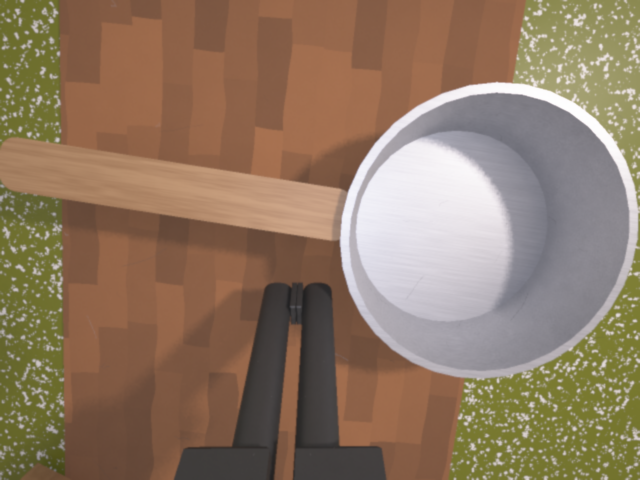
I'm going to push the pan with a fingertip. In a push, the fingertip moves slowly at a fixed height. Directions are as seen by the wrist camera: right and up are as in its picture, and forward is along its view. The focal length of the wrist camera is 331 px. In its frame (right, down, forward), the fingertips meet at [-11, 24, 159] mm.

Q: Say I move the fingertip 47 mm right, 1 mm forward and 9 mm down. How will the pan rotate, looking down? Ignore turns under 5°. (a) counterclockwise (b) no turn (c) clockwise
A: a

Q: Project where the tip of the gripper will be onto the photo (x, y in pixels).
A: [395, 308]

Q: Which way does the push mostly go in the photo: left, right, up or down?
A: right

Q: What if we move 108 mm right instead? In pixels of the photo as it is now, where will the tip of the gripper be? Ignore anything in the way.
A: [521, 290]

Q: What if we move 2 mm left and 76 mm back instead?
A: [271, 337]
